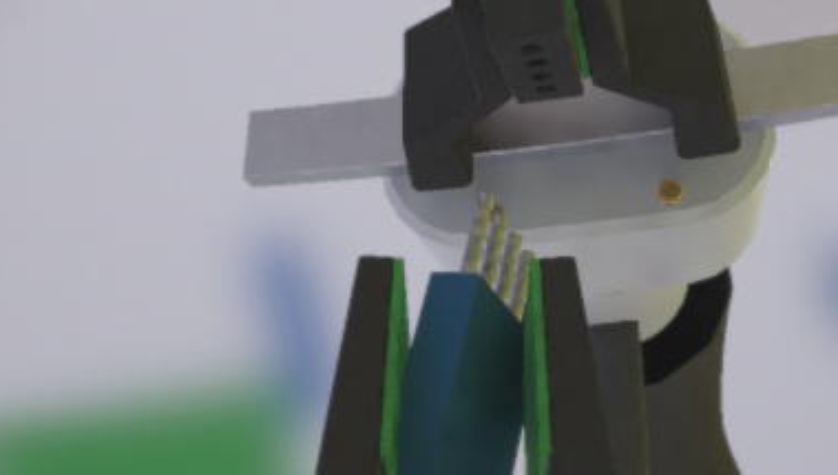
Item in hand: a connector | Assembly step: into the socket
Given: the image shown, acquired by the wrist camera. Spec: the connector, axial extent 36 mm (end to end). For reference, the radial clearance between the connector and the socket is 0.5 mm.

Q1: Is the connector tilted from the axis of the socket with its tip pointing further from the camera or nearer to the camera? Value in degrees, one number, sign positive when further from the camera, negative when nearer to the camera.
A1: +15
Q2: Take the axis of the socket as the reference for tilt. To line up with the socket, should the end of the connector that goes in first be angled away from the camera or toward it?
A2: toward
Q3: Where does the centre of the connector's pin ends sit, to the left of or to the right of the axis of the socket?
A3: Left
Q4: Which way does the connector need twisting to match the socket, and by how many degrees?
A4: Clockwise, 12°
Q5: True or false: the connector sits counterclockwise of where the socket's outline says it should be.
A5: True.
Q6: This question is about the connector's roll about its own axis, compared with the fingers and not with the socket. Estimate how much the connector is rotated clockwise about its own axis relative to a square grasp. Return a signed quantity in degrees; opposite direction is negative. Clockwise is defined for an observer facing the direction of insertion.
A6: -23
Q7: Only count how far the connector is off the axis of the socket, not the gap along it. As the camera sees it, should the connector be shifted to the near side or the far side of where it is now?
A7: the far side
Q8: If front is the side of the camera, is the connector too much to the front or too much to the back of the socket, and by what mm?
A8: Too much to the front, 3 mm.
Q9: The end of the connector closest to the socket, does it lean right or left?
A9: It leans right.
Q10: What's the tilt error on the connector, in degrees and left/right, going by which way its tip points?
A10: 14° right
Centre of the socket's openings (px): [539, 70]
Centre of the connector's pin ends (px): [508, 226]
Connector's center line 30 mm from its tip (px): [455, 452]
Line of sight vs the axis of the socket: 68°
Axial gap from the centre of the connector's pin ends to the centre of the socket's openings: 22 mm
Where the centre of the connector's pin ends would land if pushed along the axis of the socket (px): [497, 67]
